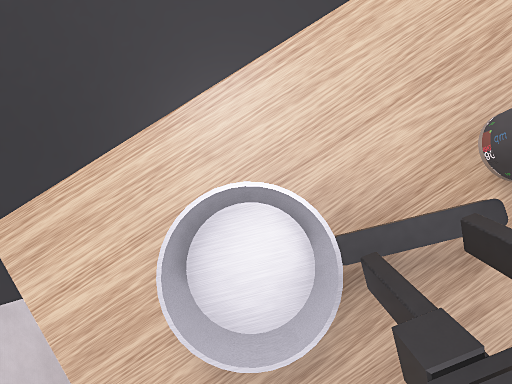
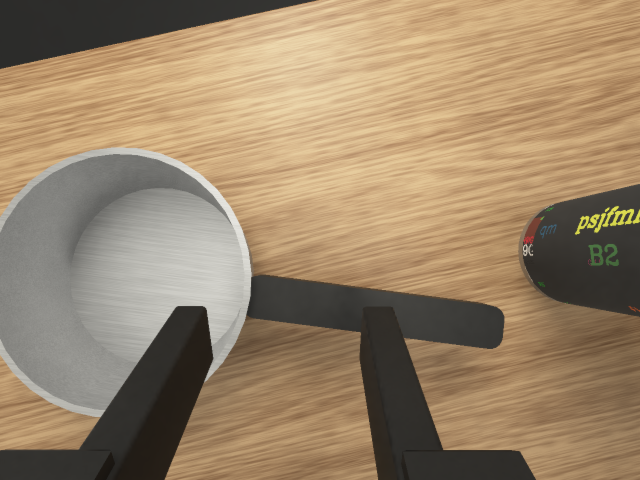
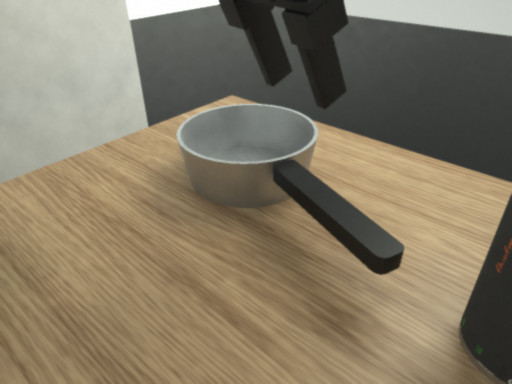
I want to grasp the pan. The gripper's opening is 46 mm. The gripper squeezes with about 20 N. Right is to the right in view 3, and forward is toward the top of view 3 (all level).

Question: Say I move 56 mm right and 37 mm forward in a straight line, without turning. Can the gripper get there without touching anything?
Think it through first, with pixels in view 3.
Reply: Path of the gripper's tip: (303, 86) to (371, 70)
Height above the table: 120 mm to 120 mm
Nothing is in the way.
Answer: Yes
